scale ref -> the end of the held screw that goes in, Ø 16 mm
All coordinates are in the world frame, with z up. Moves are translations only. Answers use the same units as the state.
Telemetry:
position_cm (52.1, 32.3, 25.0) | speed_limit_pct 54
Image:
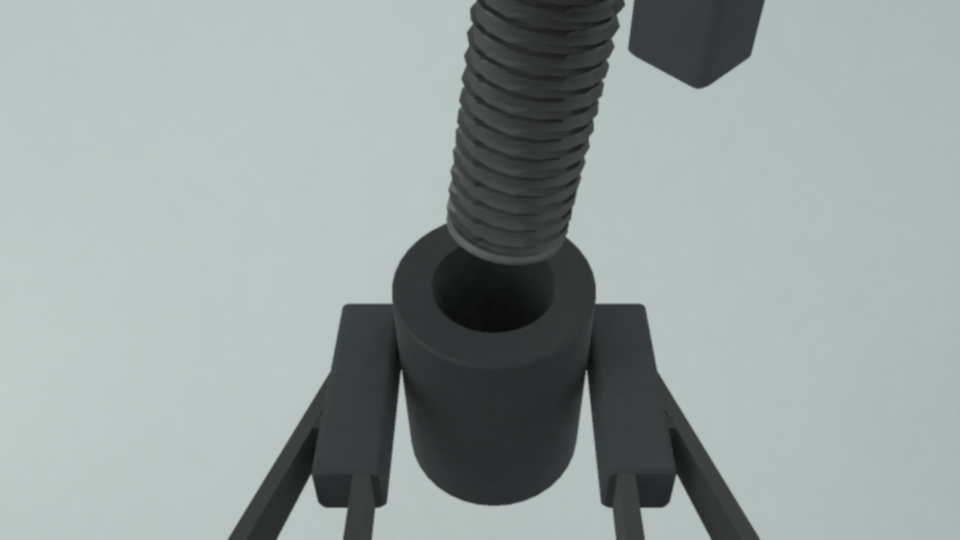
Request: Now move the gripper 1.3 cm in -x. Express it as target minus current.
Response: (-1.3, 0.0, 0.0)
